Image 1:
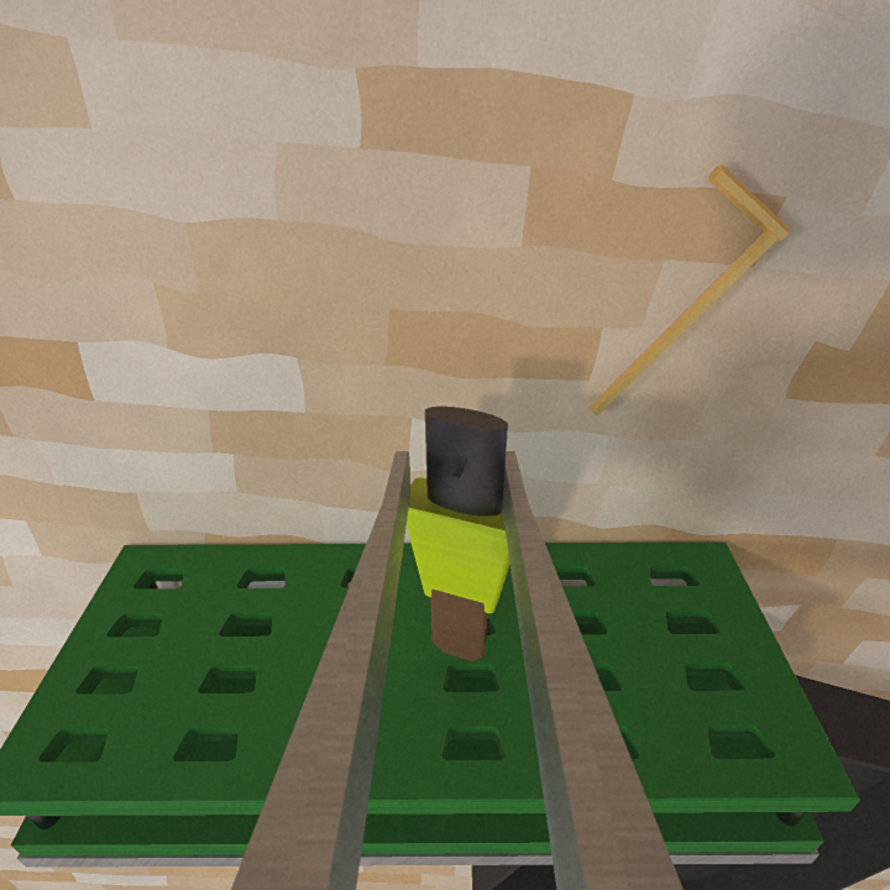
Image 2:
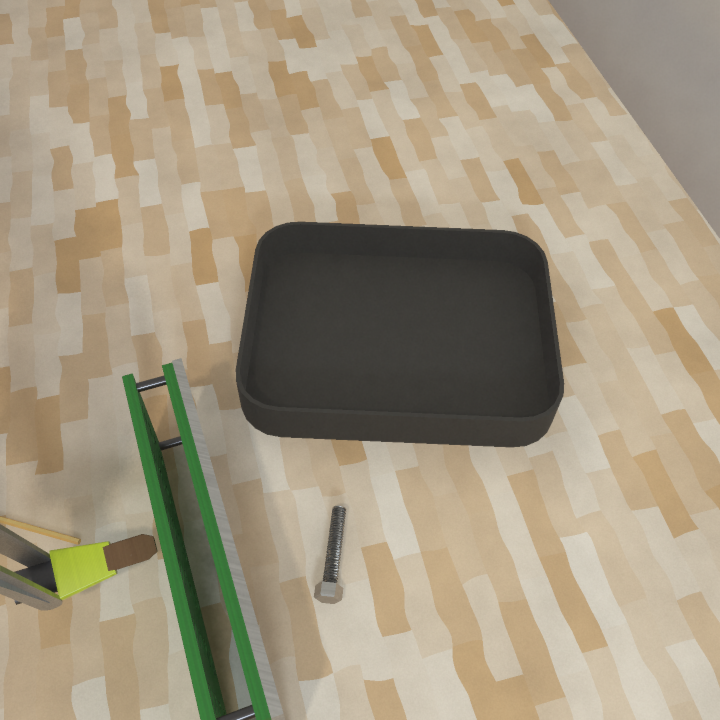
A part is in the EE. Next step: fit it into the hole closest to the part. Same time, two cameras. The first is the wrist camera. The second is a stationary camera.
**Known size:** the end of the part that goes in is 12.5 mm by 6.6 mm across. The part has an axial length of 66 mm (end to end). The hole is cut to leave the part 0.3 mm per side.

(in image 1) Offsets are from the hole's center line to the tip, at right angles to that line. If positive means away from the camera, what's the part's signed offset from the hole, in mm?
+4.0 mm
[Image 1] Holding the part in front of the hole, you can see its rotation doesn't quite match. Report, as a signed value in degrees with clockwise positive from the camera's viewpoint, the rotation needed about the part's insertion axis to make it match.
-19.3 degrees
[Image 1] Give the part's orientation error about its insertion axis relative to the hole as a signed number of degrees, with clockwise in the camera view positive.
19.3°
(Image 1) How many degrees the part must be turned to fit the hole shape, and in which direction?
19.3° counterclockwise
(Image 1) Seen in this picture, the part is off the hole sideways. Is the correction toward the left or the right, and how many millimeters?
Toward the right, 2.4 mm
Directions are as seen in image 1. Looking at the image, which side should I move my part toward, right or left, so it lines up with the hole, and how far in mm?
Right, 2.4 mm
